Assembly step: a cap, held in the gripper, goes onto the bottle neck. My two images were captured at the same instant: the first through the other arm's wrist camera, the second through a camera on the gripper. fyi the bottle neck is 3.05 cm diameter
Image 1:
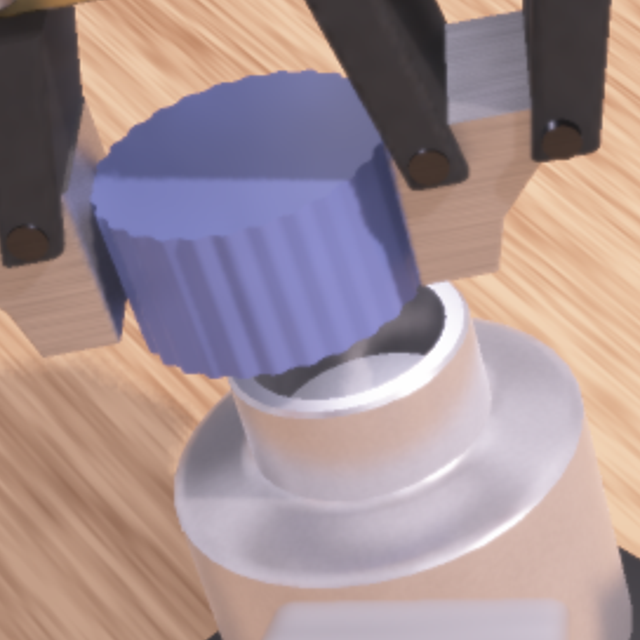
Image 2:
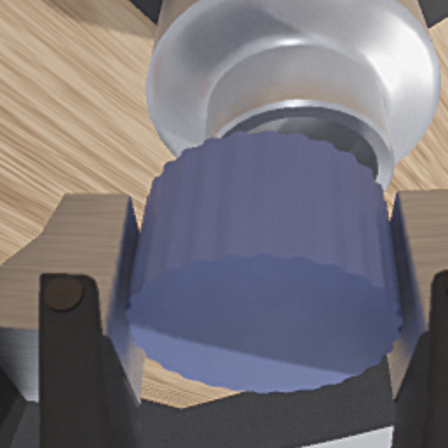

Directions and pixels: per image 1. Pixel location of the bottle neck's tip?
[346, 334]
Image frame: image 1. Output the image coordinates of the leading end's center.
[286, 286]
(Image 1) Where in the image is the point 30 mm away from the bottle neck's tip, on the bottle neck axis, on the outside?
[285, 131]
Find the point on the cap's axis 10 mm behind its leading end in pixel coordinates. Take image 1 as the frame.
[262, 219]
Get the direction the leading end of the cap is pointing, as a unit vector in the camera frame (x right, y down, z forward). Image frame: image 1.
[0.18, 0.81, 0.55]
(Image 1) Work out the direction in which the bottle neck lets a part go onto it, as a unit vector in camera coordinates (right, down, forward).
[0.14, 0.81, 0.57]
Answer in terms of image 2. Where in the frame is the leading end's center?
[266, 219]
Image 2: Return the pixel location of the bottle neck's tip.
[299, 175]
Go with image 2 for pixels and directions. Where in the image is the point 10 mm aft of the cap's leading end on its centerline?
[264, 275]
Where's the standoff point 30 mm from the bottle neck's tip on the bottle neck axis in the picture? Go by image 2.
[310, 348]
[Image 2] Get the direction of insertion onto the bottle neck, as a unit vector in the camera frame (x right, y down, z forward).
[-0.03, -0.66, 0.75]
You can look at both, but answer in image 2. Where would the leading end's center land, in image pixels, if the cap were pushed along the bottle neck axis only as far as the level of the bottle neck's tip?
[265, 176]
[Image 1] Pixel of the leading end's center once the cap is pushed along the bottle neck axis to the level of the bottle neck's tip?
[303, 342]
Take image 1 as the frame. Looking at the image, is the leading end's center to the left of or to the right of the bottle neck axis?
Left
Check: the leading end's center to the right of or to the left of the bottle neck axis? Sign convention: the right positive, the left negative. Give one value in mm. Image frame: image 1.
-5
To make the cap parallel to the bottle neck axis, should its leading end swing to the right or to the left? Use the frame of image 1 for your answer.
Left
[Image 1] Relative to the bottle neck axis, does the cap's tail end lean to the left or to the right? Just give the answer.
Left
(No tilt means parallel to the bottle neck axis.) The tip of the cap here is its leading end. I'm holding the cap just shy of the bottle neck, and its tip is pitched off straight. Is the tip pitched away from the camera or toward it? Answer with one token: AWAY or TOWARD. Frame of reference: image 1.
TOWARD
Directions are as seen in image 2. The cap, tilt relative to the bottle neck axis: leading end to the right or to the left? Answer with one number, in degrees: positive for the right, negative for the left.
2
